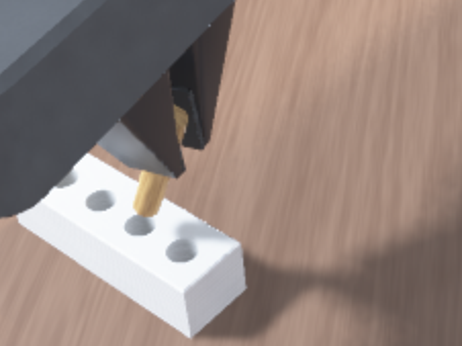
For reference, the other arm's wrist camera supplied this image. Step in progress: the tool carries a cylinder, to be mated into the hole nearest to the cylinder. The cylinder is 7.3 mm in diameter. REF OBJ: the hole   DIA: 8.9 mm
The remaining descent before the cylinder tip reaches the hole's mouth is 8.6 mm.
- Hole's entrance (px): (140, 224)
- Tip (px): (146, 205)
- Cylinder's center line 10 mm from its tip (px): (153, 182)
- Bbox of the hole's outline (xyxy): [123, 213, 156, 236]
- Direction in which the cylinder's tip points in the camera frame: [-0.25, 0.66, 0.71]
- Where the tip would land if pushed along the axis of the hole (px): (150, 229)
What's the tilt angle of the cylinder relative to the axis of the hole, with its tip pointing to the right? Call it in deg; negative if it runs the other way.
-16
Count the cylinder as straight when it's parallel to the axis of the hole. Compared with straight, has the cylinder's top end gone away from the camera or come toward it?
Toward
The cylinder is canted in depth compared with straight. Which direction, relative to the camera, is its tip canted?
Away from the camera
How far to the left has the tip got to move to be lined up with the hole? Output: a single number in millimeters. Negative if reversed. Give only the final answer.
2
